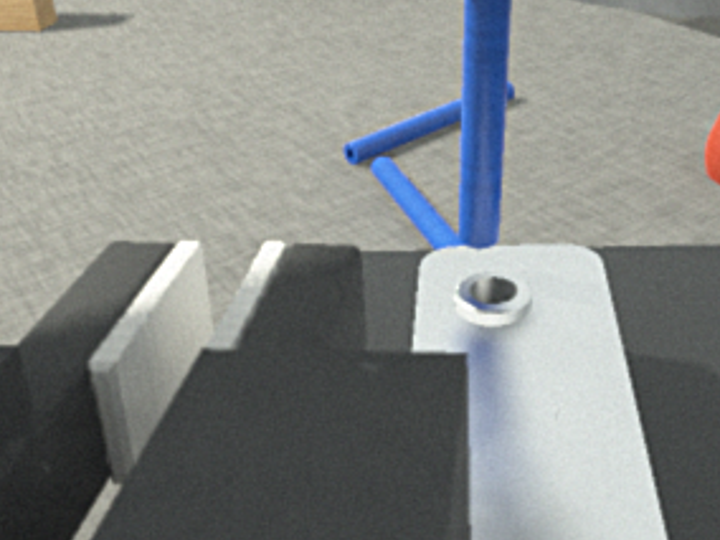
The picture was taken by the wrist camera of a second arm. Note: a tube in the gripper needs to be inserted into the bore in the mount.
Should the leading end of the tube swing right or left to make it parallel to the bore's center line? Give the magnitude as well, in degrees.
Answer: 3 degrees right

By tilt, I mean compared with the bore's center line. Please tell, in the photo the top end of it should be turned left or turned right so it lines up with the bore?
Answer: left

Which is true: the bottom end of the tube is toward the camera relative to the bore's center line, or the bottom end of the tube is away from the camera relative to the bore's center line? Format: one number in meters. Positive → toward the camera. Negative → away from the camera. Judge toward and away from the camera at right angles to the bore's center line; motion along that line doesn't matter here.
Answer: -0.008

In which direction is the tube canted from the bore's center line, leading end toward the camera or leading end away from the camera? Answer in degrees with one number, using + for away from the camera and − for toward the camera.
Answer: 4

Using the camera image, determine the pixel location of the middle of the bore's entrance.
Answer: [493, 290]

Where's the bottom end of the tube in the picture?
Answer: [478, 237]

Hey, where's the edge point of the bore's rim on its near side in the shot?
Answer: [494, 304]

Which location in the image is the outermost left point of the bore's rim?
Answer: [469, 290]

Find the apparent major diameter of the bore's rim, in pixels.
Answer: 49

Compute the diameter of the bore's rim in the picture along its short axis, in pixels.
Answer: 27

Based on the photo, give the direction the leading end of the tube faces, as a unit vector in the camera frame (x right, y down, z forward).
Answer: [-0.04, 0.85, 0.52]

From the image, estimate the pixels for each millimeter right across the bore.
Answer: 6.2

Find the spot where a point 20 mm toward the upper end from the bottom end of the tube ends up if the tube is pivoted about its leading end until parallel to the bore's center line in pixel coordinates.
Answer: [476, 127]

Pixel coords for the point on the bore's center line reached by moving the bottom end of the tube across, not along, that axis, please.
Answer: [493, 263]

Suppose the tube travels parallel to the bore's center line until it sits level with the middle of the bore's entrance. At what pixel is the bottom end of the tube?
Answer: [479, 262]
